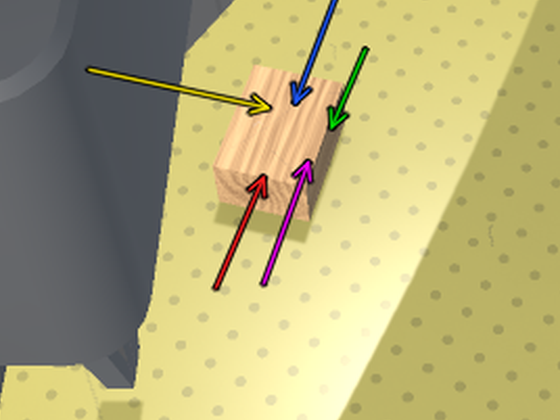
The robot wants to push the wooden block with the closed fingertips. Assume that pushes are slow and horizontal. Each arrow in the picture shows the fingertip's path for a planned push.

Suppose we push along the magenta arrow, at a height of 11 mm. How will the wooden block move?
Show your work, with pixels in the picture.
The push goes from (263, 283) to (308, 162).
In the picture, it goes mostly up.
The center of mass is at (281, 142). Projected to the push's height, it's at (280, 134).
The push's line passes right of the center of mass.
Pushing up, right of the center of mass, turns it counterclockwise.
Answer: It slides, and turns counterclockwise by about 25° (seen from above).
